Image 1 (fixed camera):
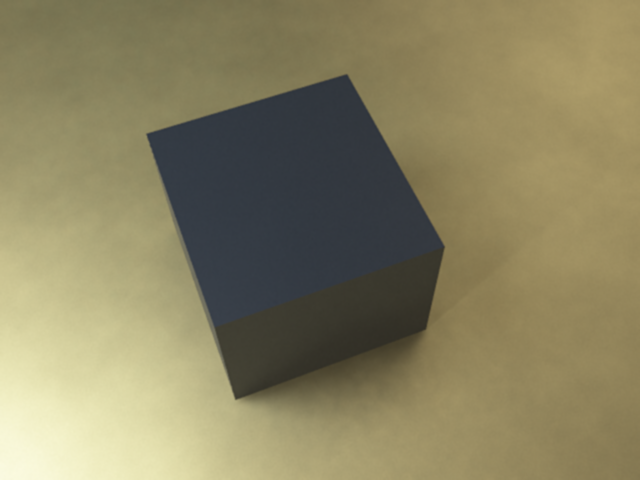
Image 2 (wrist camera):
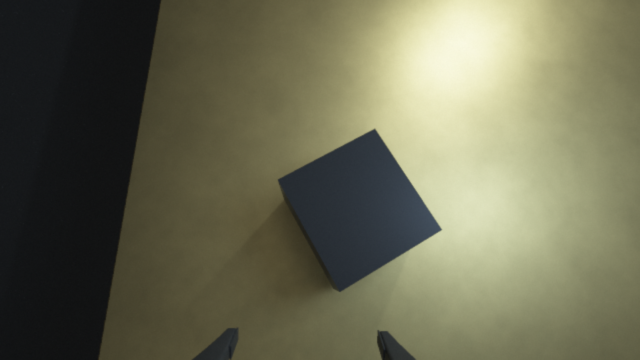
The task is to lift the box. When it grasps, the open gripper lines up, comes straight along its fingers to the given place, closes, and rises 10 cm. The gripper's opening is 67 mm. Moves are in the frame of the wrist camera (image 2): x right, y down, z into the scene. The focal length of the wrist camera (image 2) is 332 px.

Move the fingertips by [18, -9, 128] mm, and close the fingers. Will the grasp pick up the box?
No.
